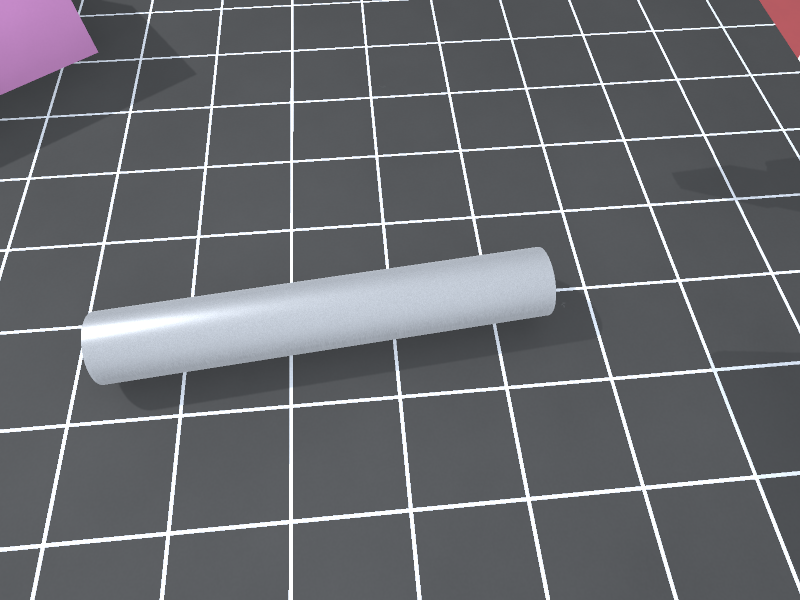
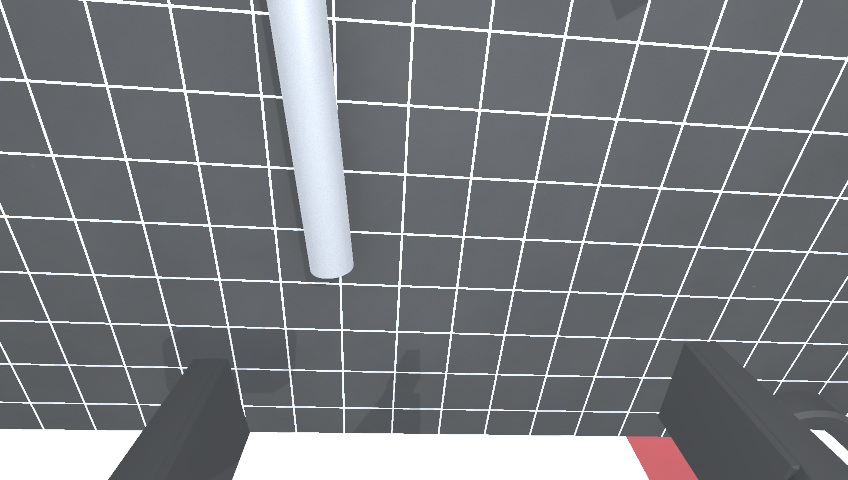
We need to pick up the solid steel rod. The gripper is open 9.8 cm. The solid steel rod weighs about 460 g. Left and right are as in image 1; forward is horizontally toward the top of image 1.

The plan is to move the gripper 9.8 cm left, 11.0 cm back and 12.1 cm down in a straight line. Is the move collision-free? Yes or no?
Yes
